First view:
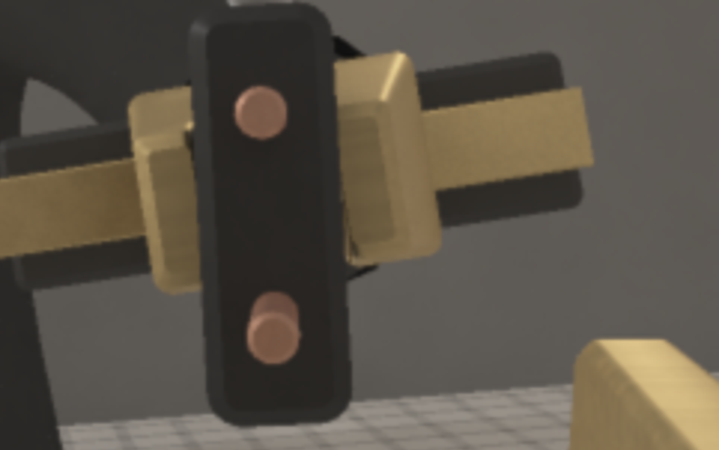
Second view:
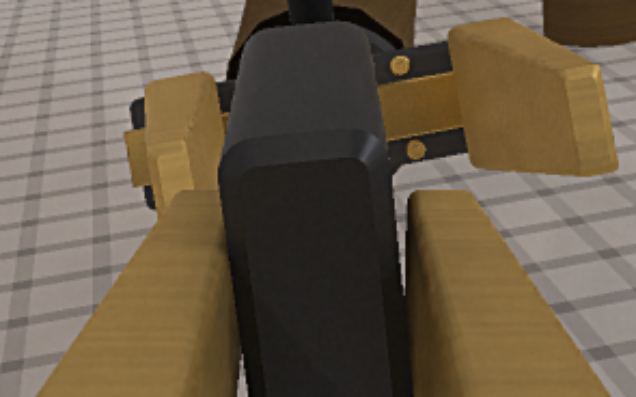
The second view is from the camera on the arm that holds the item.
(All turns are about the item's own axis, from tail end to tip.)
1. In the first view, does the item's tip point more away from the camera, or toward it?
toward

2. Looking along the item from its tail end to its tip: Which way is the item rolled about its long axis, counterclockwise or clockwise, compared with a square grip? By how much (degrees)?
counterclockwise, 6 degrees
